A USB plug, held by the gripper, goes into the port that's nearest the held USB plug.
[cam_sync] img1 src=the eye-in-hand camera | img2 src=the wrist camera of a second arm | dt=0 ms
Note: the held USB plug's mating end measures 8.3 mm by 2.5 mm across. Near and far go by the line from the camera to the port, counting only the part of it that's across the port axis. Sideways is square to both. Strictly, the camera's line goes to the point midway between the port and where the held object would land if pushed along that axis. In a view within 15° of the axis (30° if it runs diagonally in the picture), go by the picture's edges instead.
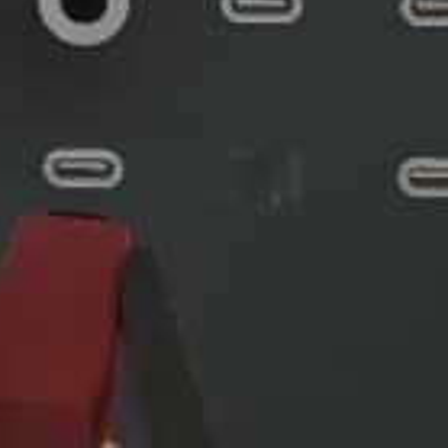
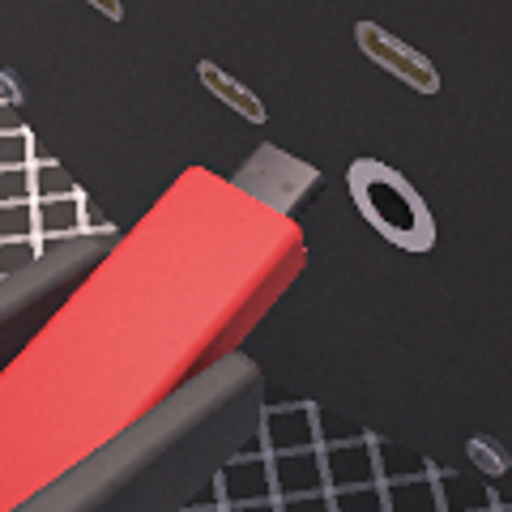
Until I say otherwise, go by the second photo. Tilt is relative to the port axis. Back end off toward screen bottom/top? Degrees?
Toward screen bottom, 9°
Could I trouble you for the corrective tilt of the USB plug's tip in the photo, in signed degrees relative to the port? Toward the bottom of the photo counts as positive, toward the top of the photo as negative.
+9°
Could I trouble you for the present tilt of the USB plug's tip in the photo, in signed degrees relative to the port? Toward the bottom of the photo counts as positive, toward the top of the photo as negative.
-9°
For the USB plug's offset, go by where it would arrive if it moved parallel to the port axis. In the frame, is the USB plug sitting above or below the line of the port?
Below
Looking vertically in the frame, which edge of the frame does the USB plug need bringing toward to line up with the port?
The top edge
